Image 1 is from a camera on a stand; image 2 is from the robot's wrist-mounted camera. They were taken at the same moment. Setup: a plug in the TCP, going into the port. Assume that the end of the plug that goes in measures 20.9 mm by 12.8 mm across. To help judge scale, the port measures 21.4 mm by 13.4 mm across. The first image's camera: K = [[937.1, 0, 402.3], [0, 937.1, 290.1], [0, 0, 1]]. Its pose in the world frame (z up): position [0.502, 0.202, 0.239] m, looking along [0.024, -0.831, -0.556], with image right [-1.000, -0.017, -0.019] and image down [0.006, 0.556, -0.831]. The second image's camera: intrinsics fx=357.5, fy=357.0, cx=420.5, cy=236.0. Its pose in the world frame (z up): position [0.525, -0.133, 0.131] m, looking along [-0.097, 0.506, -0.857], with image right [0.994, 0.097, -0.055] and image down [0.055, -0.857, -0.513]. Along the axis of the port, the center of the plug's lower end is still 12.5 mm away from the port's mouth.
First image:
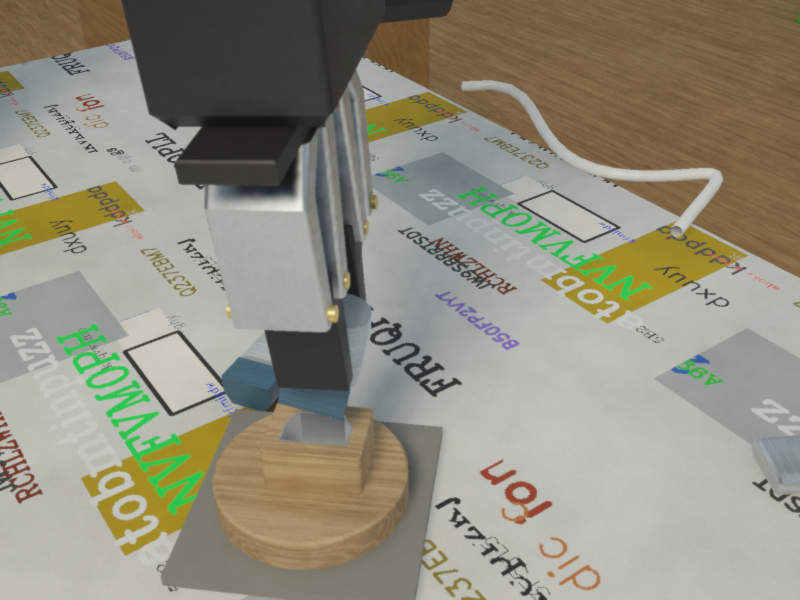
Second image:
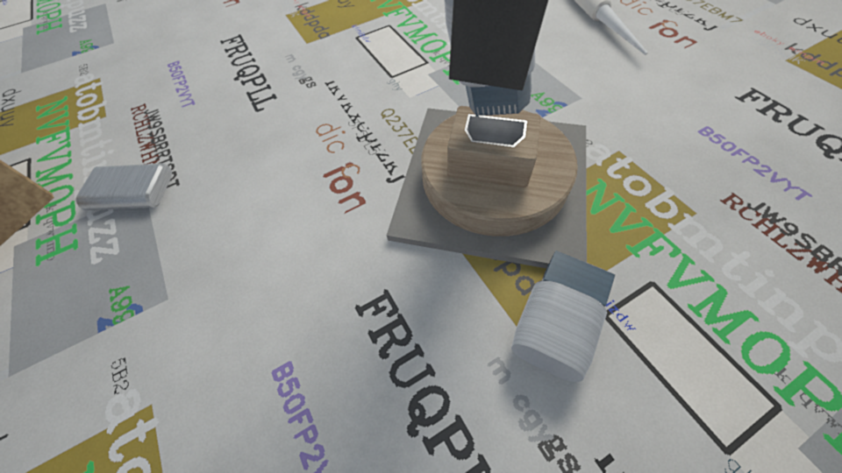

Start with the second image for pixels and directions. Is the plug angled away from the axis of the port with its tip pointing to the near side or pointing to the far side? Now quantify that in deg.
0 deg
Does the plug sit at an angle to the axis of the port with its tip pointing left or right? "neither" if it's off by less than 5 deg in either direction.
right
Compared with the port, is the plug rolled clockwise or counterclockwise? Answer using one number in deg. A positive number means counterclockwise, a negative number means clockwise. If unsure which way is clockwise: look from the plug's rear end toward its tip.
-1
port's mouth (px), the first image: (317, 428)
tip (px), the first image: (314, 399)
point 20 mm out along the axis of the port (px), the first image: (313, 380)
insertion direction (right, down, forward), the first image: [0.02, 0.83, 0.56]
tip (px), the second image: (499, 103)
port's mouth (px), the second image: (495, 130)
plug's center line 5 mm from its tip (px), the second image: (497, 91)
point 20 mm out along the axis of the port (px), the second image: (502, 84)
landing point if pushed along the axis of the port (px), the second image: (495, 130)
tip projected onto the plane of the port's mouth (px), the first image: (317, 428)
